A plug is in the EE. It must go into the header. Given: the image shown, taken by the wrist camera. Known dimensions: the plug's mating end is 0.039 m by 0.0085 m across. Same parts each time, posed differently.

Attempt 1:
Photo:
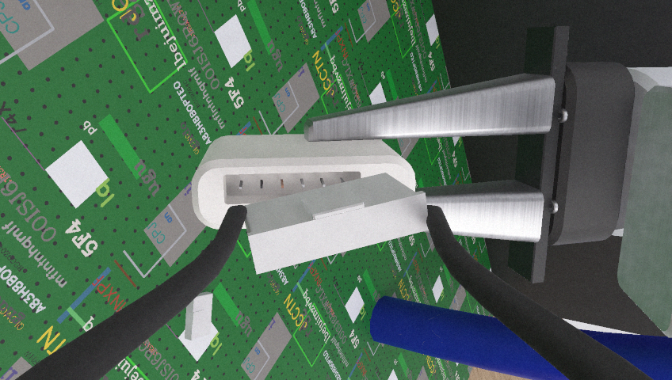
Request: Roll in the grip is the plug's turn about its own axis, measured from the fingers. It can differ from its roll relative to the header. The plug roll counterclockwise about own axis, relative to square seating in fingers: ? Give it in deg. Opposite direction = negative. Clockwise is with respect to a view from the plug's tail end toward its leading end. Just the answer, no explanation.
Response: 9.6

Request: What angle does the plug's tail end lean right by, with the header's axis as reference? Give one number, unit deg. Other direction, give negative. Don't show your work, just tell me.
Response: 7.7

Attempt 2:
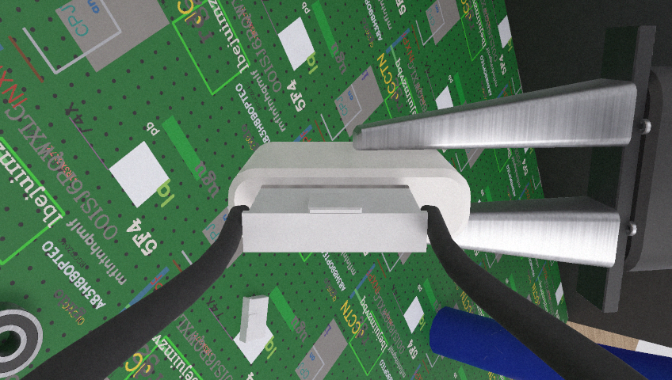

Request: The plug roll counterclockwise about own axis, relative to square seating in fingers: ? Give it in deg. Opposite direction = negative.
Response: 0.0

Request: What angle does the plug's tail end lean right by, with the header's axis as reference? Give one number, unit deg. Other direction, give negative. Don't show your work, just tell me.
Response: 0.0

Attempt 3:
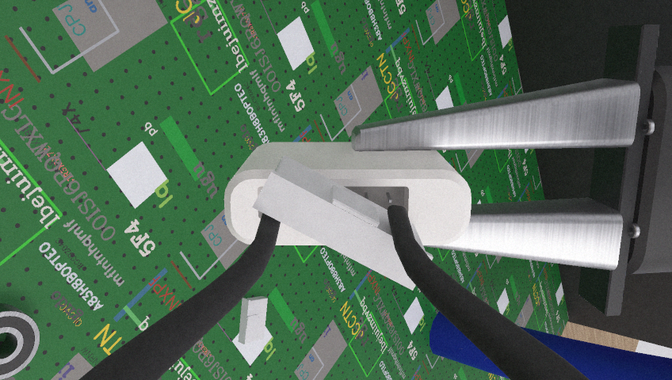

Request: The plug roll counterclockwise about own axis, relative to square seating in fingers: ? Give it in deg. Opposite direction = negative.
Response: -28.9

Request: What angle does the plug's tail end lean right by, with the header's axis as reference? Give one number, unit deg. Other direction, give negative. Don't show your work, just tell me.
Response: 0.0

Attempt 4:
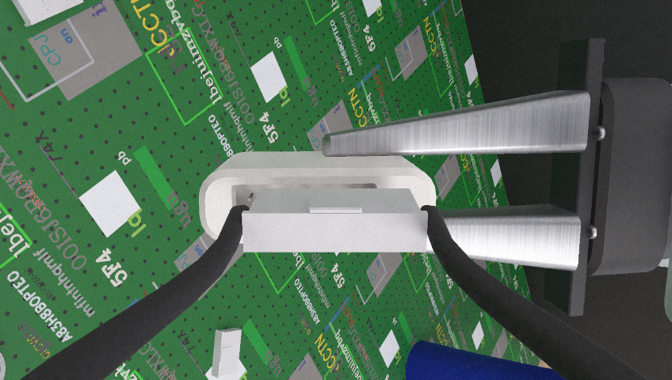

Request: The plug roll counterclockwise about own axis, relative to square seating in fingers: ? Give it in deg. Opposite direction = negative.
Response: 0.0

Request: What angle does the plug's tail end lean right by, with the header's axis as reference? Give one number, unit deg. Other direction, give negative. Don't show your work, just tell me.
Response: -2.7

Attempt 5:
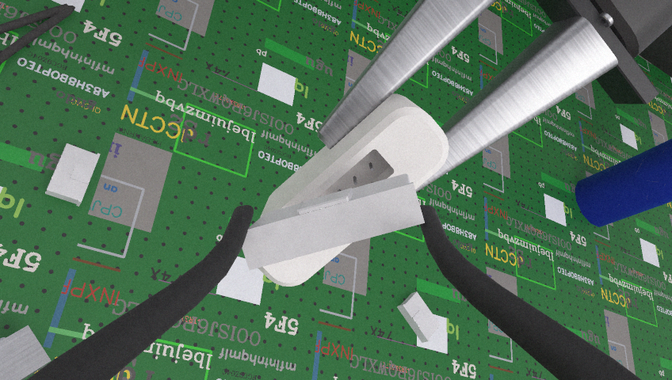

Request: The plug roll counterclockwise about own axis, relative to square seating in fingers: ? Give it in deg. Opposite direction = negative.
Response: 16.8

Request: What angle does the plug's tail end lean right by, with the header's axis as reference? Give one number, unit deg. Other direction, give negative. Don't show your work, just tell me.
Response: -5.9

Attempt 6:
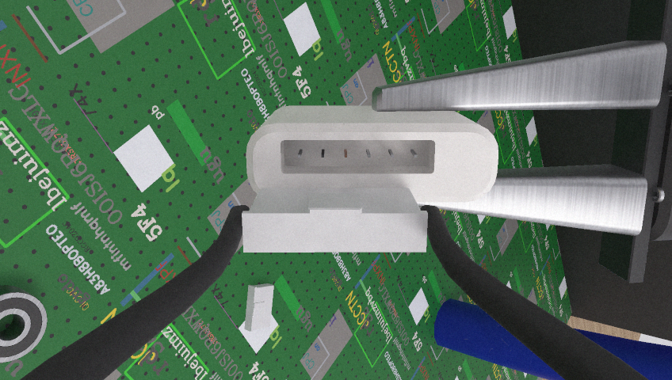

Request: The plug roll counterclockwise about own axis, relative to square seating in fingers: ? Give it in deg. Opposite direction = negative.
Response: 0.0

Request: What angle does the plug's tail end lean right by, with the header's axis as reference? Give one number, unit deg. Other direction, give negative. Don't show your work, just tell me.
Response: 0.1

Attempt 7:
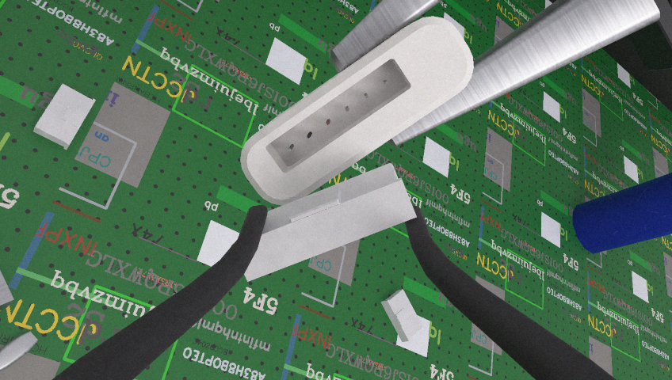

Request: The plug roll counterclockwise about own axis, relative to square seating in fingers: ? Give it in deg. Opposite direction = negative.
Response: 22.4

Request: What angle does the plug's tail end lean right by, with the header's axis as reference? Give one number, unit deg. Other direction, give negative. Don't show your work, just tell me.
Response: -0.5

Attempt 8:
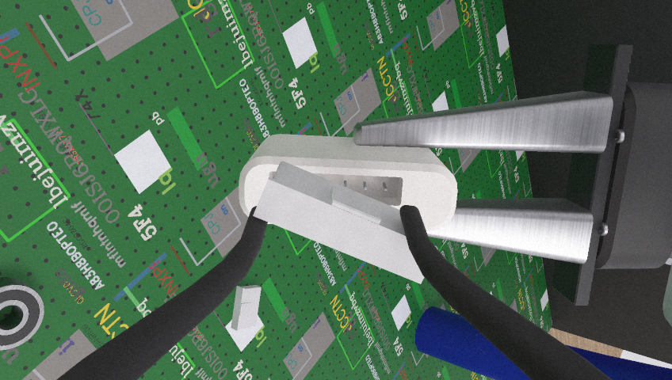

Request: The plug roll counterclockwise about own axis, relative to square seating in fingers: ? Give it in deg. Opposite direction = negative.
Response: -23.3

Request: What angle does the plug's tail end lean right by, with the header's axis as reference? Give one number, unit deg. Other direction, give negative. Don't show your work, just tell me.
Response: 0.0
